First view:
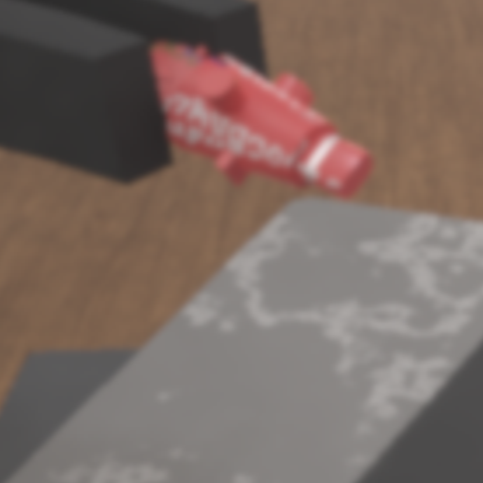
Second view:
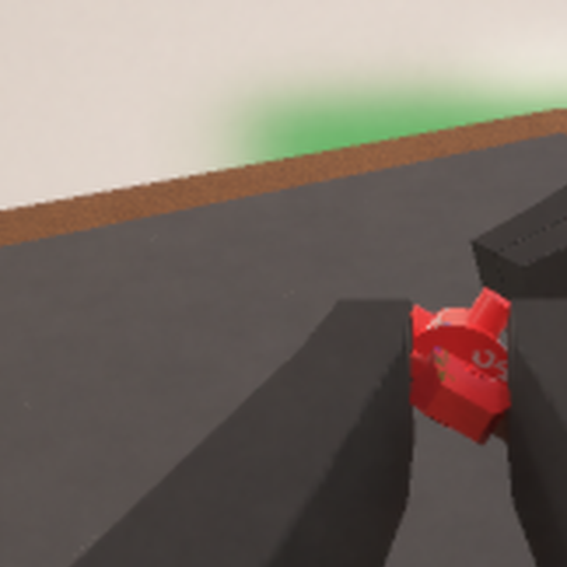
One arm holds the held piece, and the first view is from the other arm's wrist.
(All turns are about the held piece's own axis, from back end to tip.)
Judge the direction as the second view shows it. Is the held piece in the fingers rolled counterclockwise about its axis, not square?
no
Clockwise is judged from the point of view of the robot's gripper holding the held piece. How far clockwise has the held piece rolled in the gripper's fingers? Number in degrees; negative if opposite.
31
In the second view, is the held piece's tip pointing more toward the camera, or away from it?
away
